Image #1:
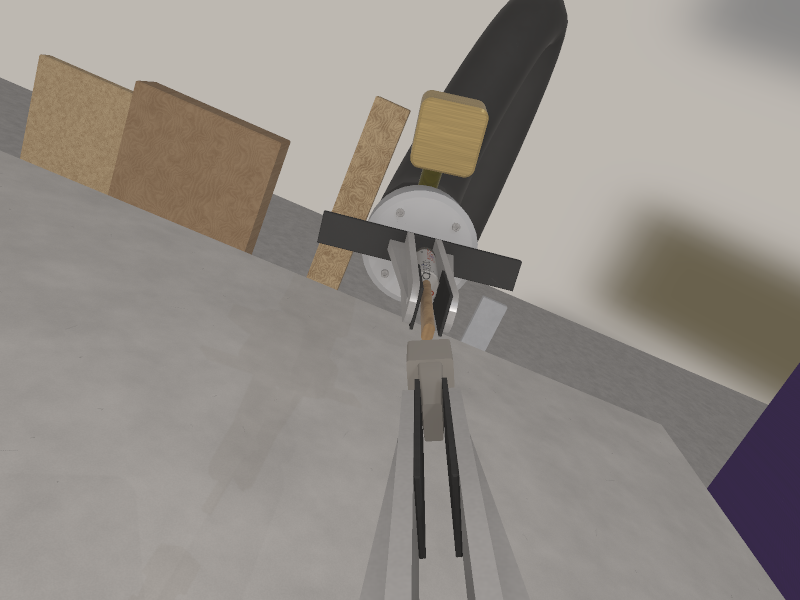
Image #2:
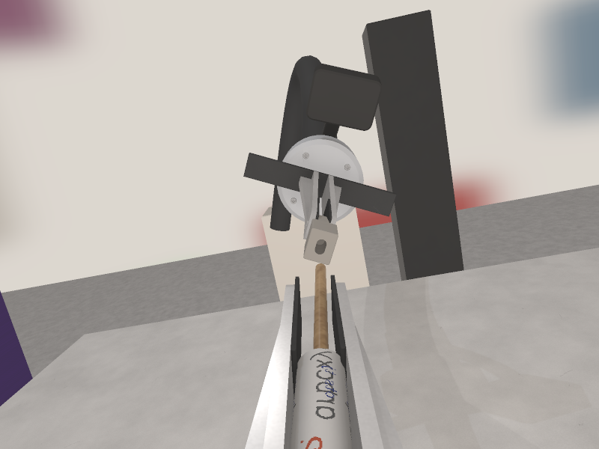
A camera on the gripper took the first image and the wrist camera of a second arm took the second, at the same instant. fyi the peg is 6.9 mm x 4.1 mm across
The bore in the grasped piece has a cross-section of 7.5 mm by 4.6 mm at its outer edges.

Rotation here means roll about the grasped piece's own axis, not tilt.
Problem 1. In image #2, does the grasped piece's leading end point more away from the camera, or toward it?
toward

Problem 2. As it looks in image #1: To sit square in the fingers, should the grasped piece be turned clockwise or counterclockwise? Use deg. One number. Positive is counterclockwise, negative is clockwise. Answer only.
0
